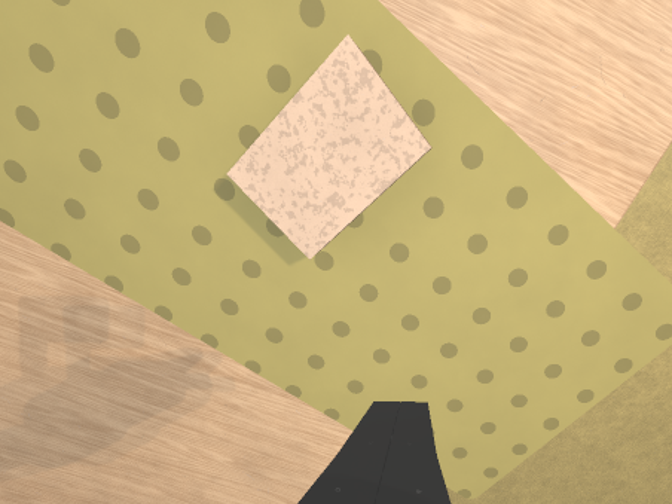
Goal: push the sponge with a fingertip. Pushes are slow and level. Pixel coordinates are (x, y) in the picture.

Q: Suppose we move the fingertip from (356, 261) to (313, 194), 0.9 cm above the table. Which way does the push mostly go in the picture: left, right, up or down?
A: up

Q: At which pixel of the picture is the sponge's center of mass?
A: (332, 160)

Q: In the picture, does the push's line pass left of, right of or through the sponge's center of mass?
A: Left of it

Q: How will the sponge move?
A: It slides, and turns clockwise by about 25° (seen from above).
